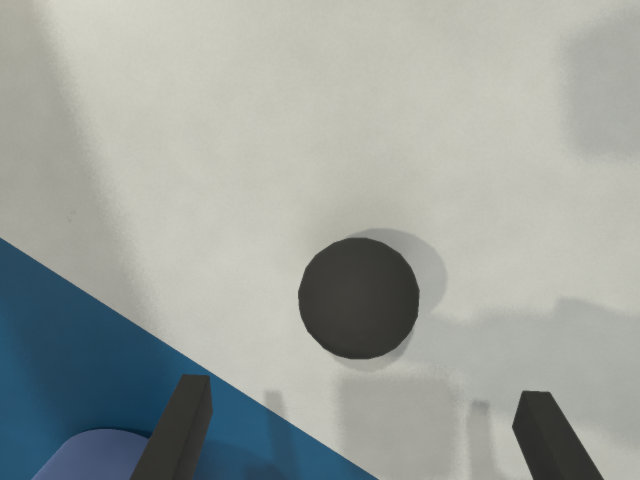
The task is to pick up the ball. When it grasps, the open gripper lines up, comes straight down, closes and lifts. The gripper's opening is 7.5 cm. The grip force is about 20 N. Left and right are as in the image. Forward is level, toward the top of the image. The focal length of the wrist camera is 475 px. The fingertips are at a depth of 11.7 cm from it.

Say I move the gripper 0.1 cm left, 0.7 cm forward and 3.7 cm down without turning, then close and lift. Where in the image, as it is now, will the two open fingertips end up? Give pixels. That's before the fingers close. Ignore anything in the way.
[233, 290] and [477, 301]

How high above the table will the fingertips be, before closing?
2.6 cm

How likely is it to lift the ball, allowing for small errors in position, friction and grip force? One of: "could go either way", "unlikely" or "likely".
could go either way
